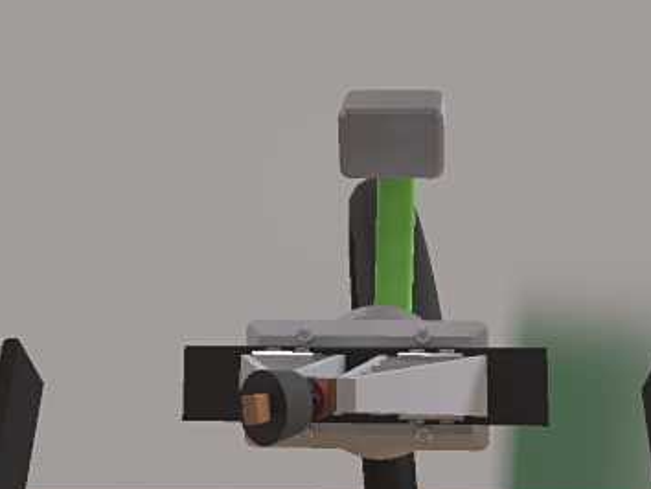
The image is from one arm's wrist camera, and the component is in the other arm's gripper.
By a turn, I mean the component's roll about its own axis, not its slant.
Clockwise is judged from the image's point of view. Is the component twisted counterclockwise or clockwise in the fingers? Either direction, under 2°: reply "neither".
Counterclockwise
